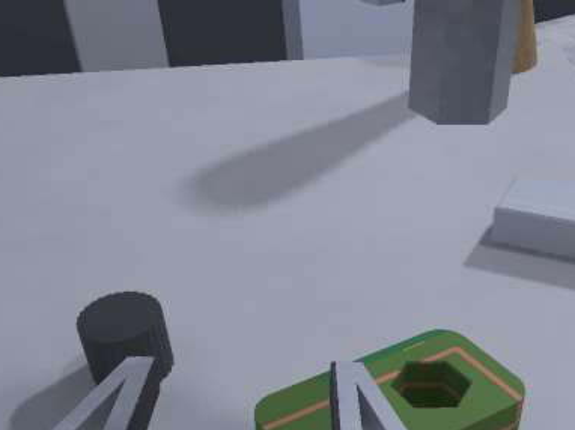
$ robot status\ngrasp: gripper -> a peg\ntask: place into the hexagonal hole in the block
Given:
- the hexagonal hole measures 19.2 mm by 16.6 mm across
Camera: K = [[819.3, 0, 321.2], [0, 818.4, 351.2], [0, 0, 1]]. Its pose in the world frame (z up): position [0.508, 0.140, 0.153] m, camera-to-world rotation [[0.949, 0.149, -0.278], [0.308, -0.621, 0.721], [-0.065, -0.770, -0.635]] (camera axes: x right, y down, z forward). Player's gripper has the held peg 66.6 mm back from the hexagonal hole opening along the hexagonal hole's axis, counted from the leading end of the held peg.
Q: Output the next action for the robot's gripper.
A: Twist the peg 3 deg counterclockwise, as seen from its rear end. Then guide it straight in.
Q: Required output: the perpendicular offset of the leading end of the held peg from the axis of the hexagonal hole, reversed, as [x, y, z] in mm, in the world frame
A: [0.1, -0.3, 0.0]
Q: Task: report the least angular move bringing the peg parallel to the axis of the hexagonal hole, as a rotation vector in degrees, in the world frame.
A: [0, 0, 0]
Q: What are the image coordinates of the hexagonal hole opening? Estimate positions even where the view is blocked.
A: (430, 383)
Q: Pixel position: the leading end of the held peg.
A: (457, 107)
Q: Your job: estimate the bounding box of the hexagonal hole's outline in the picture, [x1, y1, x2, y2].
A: [392, 361, 469, 407]
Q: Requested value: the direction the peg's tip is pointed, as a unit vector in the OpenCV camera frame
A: [0.01, 0.79, 0.61]
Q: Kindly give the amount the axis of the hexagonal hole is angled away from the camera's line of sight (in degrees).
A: 51
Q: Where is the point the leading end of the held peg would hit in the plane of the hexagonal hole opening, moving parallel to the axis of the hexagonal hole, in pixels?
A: (430, 382)
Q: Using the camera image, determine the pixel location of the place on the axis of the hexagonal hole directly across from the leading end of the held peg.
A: (457, 108)
